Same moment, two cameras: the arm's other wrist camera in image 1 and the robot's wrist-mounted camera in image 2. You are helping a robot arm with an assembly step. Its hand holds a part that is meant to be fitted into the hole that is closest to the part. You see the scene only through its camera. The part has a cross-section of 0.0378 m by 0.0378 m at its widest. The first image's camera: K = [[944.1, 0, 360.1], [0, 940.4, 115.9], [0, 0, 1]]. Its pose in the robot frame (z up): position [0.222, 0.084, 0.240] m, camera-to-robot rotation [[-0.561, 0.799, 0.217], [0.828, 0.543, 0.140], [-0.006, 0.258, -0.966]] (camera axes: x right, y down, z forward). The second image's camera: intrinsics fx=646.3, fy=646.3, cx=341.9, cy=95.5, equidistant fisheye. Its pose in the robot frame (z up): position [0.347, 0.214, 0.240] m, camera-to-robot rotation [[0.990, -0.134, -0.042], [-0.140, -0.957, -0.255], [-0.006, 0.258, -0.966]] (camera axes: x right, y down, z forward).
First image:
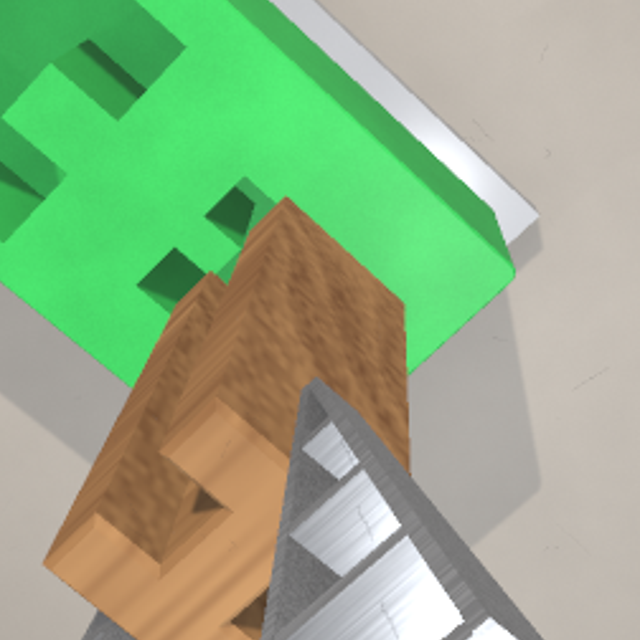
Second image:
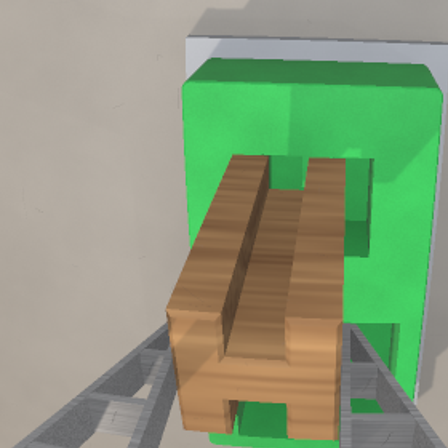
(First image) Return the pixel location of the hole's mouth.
(250, 283)

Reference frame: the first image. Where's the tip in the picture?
(290, 301)

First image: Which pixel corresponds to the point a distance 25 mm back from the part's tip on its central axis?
(278, 352)

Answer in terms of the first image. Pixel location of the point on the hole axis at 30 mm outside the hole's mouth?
(233, 342)

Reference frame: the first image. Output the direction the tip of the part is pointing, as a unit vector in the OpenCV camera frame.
[0.03, -0.23, 0.97]

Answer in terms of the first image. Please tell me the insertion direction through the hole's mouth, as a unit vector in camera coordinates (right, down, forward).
[0.01, -0.26, 0.97]

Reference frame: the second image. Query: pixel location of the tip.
(289, 205)

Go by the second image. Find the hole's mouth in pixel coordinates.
(316, 208)

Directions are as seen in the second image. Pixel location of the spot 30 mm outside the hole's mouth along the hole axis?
(312, 246)

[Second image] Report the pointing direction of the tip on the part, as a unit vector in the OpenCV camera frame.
[0.01, -0.29, 0.96]

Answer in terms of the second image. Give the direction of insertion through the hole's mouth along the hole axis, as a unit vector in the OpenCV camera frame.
[0.01, -0.26, 0.97]

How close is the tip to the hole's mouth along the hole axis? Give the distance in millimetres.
14 mm

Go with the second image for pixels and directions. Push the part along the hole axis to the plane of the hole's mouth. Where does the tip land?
(292, 190)

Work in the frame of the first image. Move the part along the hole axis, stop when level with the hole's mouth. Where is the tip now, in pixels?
(294, 277)

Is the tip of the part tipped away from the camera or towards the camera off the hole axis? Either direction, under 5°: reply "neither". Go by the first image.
neither

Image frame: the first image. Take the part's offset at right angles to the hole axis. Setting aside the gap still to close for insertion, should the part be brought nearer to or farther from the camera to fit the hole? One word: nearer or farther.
farther

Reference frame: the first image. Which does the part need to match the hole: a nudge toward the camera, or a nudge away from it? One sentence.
It needs a nudge away from the camera.

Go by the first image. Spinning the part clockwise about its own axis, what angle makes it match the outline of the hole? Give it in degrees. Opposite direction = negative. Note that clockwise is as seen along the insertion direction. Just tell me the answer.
0

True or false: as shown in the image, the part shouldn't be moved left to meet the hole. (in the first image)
False

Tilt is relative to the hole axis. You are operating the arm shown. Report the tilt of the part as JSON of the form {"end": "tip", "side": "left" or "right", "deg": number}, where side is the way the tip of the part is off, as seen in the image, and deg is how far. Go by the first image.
{"end": "tip", "side": "right", "deg": 2}

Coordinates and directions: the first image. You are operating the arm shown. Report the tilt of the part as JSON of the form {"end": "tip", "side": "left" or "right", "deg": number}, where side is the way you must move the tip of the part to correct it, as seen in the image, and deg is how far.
{"end": "tip", "side": "left", "deg": 2}

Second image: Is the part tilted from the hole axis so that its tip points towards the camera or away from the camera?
Towards

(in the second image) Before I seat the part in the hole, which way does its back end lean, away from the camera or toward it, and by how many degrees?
Away from the camera, by 2 degrees.
